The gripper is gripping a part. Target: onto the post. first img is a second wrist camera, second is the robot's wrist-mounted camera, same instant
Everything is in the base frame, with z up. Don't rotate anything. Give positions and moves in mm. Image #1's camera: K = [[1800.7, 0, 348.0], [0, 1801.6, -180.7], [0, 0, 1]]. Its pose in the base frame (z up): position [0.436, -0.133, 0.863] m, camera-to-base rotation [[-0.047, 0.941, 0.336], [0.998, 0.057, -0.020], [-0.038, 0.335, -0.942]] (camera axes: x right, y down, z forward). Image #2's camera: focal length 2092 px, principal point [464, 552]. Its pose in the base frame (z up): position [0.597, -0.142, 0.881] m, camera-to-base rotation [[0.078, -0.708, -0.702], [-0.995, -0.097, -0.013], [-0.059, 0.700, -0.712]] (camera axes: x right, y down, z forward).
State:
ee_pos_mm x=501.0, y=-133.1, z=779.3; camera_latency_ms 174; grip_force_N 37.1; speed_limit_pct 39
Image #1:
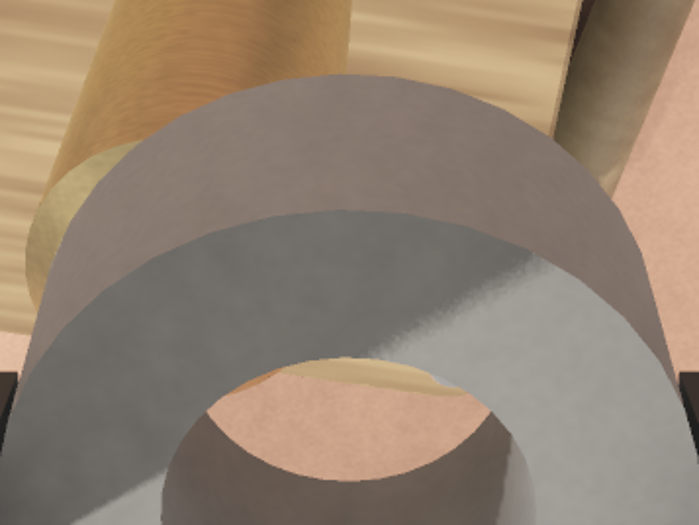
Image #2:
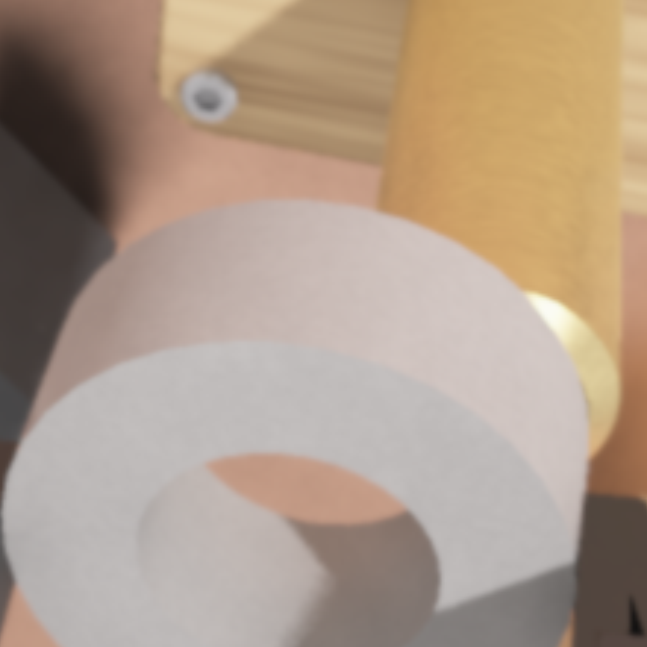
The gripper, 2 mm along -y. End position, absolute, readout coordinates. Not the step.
x=501.0, y=-135.1, z=779.3

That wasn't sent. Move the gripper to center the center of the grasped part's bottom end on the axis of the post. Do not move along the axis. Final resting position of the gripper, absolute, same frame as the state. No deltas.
x=500.2, y=-144.1, z=779.3

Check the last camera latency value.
174 ms
